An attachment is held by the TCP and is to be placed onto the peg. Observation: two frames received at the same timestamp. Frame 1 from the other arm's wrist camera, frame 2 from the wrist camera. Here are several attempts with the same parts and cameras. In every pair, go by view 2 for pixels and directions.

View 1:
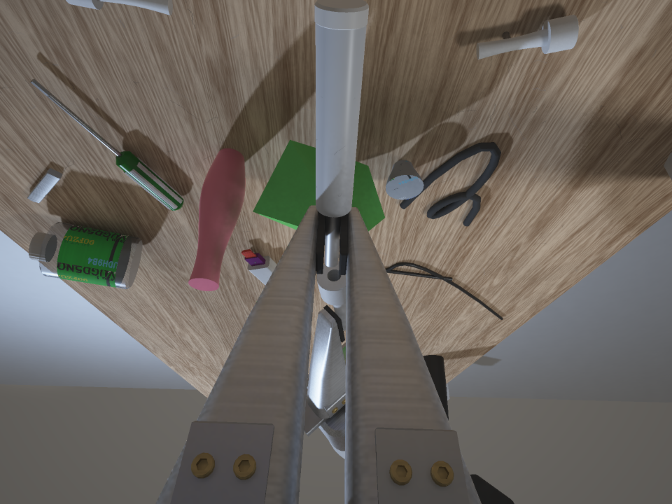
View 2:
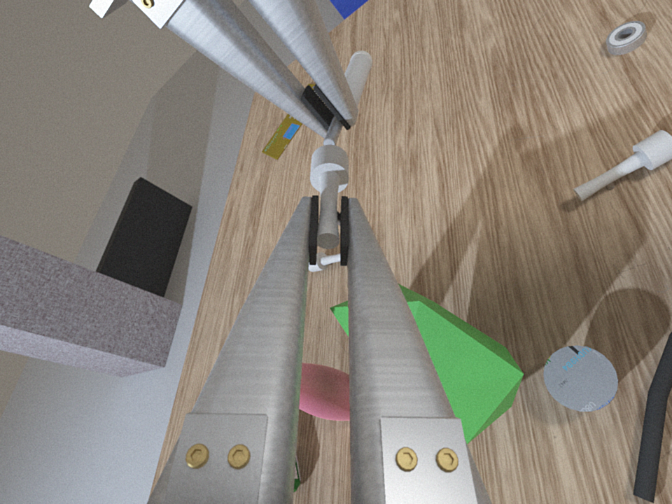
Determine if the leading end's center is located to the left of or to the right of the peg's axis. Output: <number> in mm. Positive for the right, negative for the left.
2.6

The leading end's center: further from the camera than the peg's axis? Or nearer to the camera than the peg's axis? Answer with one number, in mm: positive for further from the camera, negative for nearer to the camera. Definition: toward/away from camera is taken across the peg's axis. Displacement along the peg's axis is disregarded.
0.0

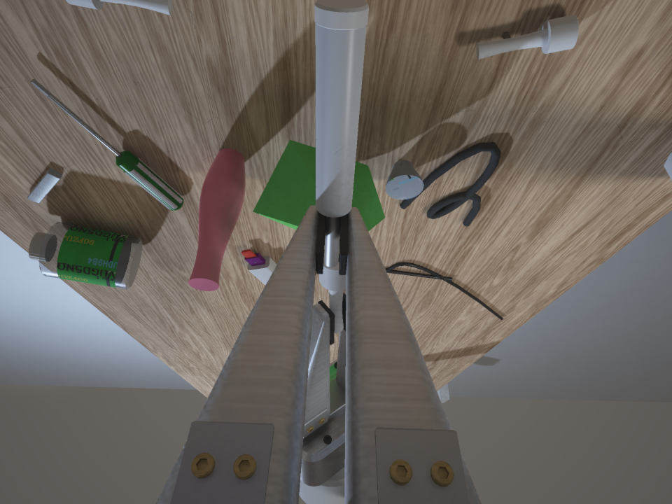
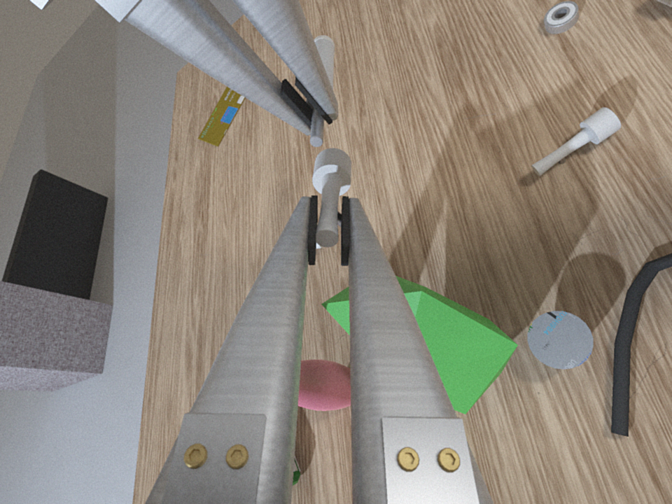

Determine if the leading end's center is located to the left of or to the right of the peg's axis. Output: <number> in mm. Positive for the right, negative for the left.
7.3

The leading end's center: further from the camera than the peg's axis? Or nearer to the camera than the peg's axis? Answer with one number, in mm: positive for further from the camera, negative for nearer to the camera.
5.7
